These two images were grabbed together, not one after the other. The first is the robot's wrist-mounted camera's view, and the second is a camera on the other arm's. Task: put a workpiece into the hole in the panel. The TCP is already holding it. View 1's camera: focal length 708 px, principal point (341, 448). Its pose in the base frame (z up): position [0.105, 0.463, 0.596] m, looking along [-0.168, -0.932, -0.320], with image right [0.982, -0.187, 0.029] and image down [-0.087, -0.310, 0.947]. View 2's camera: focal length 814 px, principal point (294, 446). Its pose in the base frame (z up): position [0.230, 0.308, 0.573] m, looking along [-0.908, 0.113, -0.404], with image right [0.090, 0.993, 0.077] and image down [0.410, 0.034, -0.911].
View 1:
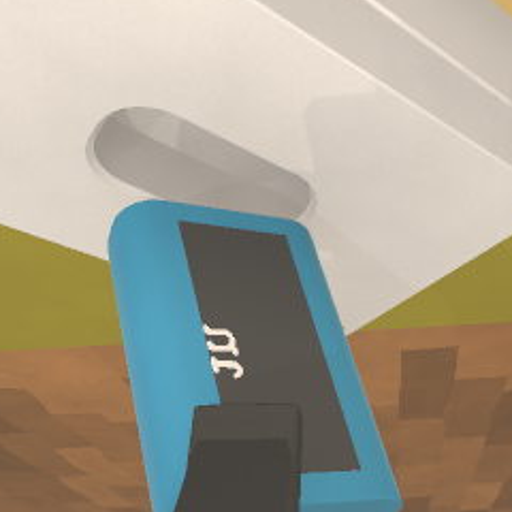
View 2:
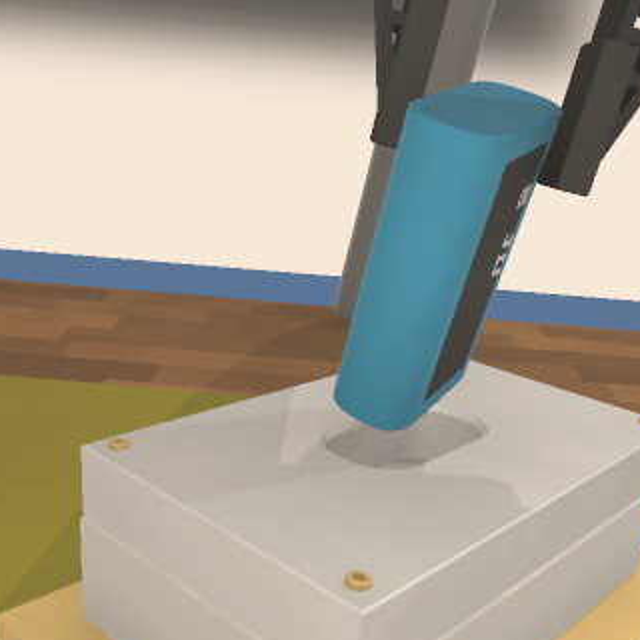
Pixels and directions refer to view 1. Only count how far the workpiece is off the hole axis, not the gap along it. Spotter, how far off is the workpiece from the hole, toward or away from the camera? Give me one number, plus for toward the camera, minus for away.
-2.8 mm
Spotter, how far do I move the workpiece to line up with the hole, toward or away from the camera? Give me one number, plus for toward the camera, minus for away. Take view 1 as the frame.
+2.8 mm
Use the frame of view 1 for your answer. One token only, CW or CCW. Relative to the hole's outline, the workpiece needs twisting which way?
CW
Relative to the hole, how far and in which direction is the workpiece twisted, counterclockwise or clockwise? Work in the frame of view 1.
It's twisted 12° counterclockwise.
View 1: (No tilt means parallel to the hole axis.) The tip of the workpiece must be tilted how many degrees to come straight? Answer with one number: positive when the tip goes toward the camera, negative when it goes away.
+10°
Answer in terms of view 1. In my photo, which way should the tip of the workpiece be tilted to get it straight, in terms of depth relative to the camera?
Toward the camera
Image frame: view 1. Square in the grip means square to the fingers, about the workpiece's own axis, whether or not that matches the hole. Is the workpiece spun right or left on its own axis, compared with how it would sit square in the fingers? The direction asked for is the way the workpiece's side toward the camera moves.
right
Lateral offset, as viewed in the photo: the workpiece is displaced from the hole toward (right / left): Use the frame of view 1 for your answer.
Right
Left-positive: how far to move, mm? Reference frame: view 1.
1.6 mm
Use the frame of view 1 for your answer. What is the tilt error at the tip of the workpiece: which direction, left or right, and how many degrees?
Left, 12°
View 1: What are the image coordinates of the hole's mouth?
(207, 183)
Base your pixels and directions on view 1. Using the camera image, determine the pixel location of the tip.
(213, 245)
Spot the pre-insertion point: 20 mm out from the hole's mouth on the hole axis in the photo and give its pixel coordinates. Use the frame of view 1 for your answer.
(204, 272)
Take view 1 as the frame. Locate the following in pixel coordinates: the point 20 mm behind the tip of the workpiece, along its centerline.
(235, 326)
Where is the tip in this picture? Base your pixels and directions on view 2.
(400, 383)
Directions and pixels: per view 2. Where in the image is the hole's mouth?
(407, 432)
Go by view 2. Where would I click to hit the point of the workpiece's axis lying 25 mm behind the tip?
(432, 284)
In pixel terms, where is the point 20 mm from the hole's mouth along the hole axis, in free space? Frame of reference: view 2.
(419, 349)
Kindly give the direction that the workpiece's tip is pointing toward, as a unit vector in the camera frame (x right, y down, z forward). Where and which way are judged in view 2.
[-0.18, 0.77, 0.62]
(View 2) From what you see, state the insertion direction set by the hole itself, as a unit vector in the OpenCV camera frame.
[-0.08, 0.91, 0.40]
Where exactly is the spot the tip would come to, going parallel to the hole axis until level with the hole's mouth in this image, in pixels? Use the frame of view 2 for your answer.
(394, 433)
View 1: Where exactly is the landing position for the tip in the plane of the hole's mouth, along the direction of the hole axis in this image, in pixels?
(215, 193)
